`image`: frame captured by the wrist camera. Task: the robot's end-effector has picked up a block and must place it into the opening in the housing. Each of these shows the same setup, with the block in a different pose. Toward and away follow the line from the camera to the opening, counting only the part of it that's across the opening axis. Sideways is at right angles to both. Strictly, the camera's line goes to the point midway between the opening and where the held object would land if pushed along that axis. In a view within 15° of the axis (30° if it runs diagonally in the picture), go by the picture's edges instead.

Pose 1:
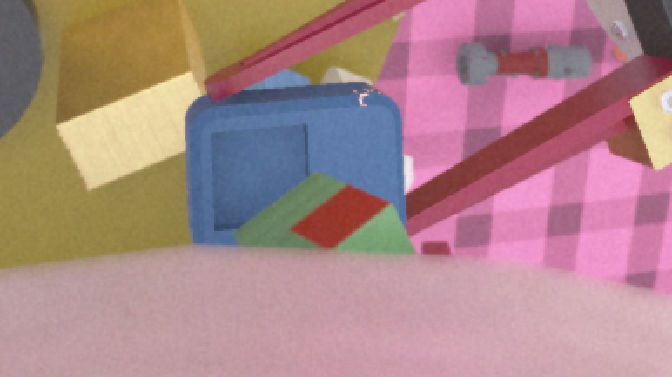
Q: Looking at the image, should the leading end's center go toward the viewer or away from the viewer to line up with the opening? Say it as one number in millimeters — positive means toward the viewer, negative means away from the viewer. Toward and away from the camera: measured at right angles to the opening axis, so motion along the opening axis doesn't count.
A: -1.6
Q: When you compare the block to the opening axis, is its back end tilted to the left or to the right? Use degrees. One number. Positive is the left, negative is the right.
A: -15
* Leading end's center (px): (296, 244)

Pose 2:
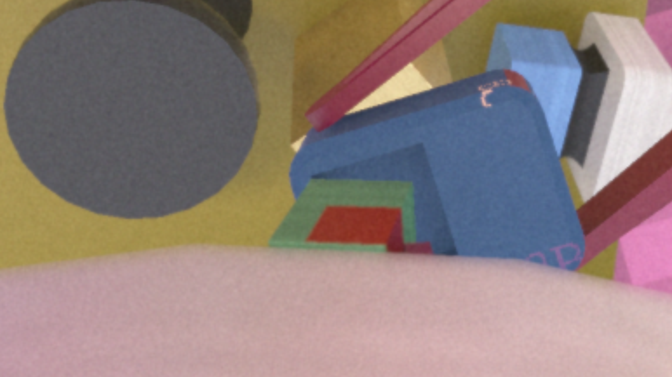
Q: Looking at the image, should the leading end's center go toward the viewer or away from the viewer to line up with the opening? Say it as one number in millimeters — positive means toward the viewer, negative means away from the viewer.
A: -0.4
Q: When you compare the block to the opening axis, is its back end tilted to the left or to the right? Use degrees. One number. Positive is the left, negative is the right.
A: 7
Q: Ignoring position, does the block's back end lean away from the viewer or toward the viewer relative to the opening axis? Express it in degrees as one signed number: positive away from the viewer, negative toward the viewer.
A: 7
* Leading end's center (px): (364, 229)

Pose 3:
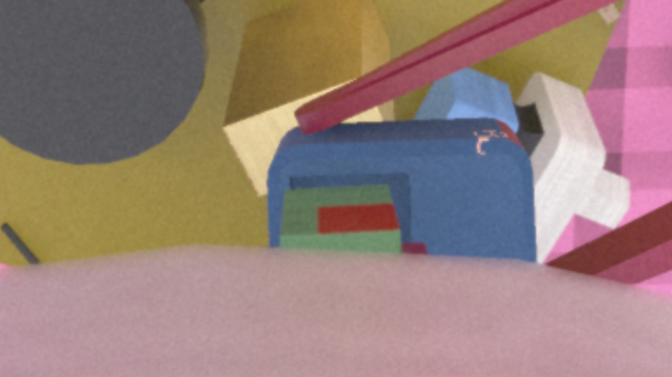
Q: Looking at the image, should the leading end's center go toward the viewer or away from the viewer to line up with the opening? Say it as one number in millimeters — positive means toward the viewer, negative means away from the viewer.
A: -1.6
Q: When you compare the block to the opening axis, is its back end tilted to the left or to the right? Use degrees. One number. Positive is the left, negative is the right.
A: -4
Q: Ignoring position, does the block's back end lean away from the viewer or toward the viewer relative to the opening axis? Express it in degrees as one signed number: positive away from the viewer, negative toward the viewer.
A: 0
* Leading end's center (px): (338, 238)

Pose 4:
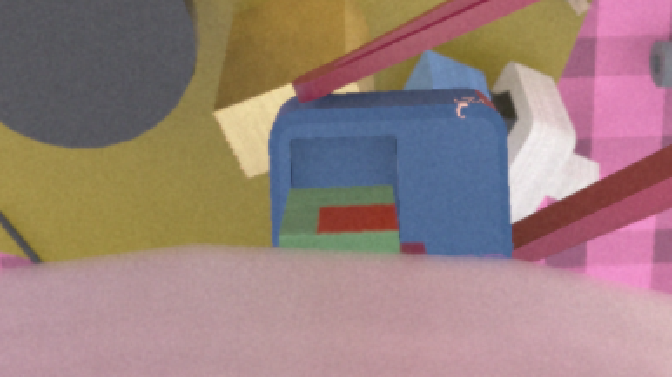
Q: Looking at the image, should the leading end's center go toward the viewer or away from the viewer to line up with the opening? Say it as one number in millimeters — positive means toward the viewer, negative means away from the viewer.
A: 0.0
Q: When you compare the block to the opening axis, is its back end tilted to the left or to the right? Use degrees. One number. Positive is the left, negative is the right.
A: 0
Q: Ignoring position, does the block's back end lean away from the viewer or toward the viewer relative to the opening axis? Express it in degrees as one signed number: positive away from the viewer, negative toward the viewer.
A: 0
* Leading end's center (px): (343, 238)

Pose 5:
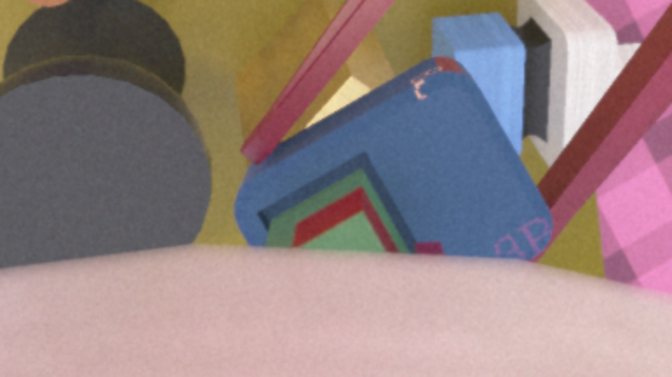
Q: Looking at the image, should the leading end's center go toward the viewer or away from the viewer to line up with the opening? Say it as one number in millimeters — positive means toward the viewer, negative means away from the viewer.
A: 0.2
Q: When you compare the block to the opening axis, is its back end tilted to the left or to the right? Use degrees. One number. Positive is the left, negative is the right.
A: 0
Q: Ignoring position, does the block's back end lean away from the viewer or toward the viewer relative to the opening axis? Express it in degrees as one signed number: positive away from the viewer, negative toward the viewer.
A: 0
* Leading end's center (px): (342, 238)

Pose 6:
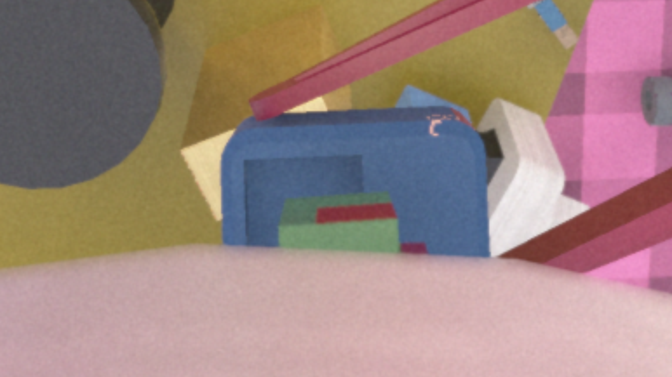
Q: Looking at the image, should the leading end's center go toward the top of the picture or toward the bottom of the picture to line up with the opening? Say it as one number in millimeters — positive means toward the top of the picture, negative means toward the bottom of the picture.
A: 2.4
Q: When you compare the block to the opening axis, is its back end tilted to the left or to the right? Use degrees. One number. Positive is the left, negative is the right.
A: -1
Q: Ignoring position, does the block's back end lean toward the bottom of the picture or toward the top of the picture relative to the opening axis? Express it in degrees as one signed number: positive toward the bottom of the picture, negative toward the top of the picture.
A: -4
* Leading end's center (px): (340, 247)

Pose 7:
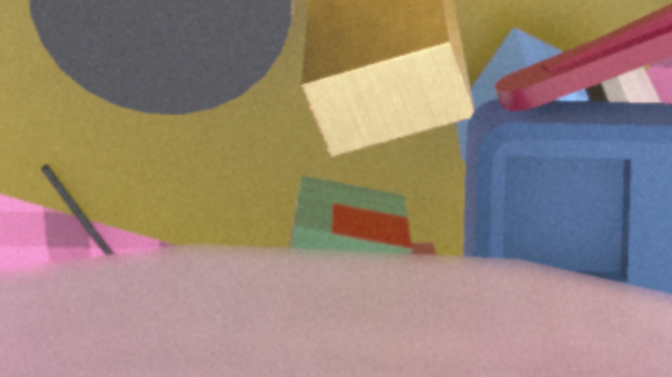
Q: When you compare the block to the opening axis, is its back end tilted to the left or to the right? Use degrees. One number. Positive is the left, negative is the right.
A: 0
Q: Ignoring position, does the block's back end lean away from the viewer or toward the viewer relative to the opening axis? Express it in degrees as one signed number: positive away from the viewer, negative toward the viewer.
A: 0
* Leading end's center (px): (343, 235)

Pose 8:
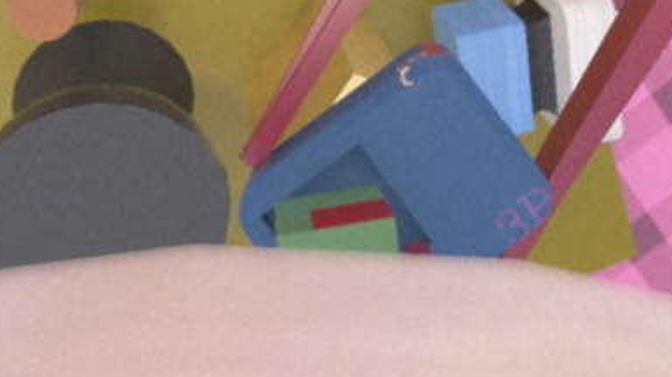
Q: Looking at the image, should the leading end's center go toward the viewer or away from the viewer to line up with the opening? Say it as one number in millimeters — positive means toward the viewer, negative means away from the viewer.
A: 1.4
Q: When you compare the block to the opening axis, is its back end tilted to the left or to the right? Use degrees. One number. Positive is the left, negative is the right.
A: -5
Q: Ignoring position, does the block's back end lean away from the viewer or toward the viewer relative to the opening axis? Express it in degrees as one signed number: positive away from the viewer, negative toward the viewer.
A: -4
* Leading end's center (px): (332, 244)
